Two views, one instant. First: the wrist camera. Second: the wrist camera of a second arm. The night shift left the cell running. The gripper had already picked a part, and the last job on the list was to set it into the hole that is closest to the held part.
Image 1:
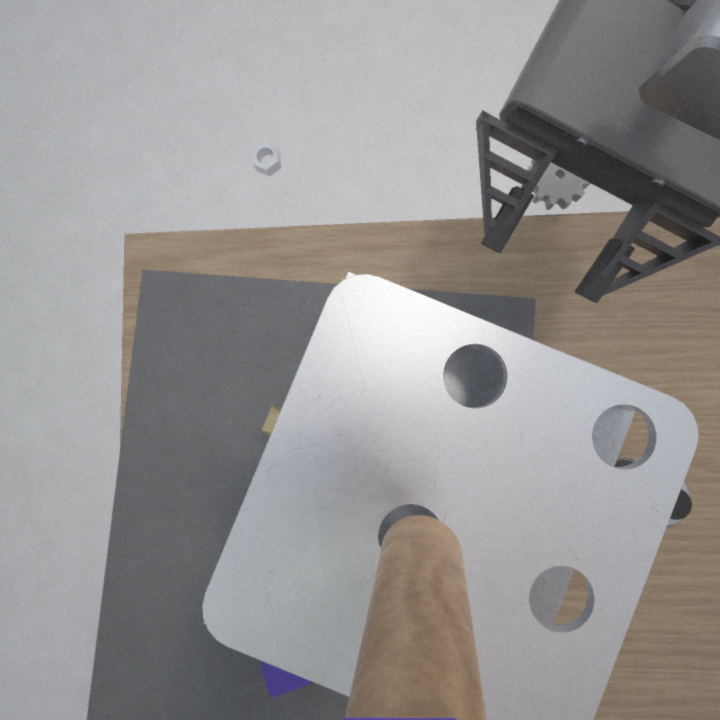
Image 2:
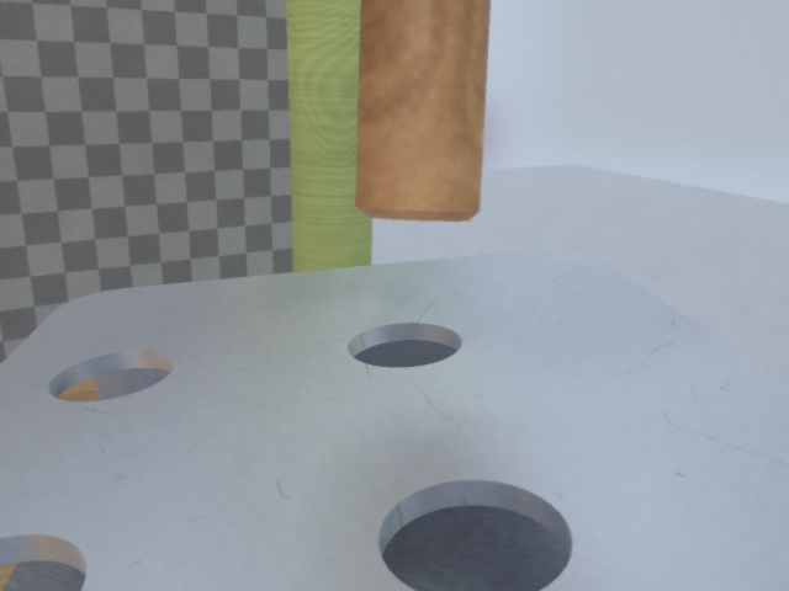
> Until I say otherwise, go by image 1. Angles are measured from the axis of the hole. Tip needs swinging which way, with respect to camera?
Away from the camera.
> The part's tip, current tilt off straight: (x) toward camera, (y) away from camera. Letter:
x
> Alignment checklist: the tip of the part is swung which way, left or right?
right
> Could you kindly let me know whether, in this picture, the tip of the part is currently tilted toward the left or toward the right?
The tip is tilted toward the right.
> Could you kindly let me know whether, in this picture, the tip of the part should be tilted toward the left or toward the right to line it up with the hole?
The tip should be tilted toward the left.
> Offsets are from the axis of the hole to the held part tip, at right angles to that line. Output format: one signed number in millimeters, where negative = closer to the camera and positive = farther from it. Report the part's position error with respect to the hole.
-7.4
